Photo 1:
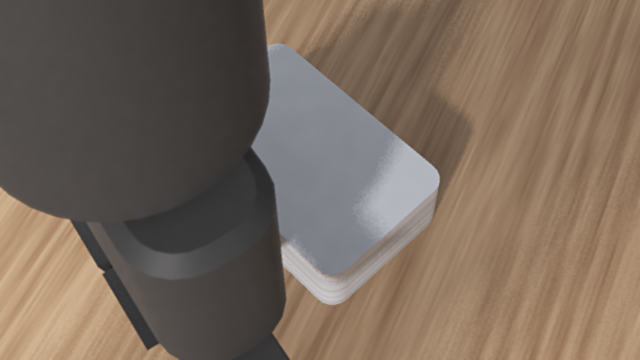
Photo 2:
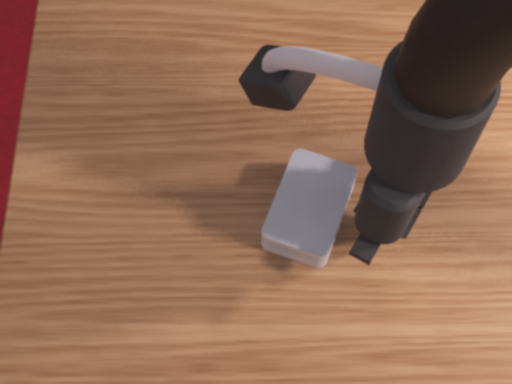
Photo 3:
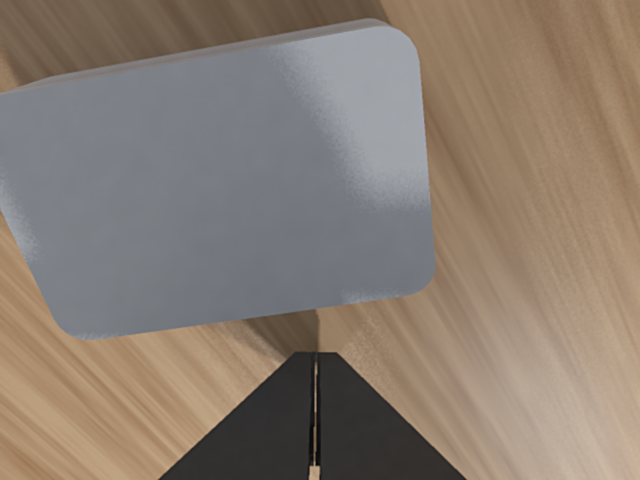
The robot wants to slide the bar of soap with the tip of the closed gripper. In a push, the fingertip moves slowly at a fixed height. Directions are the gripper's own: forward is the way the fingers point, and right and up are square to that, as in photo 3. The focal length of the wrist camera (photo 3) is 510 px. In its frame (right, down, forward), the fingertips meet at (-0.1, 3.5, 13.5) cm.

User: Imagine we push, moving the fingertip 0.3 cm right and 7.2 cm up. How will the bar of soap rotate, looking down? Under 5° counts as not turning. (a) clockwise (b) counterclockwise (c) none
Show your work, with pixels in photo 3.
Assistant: The push goes from (315, 371) to (336, 93).
In photo 3, it goes mostly up.
The center of mass is at (225, 184). Projected to the push's height, it's at (230, 173).
The push's line passes right of the center of mass.
Pushing up, right of the center of mass, turns it counterclockwise.
Answer: b

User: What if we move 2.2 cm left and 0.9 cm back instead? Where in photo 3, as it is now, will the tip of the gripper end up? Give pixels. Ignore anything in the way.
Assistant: (226, 394)
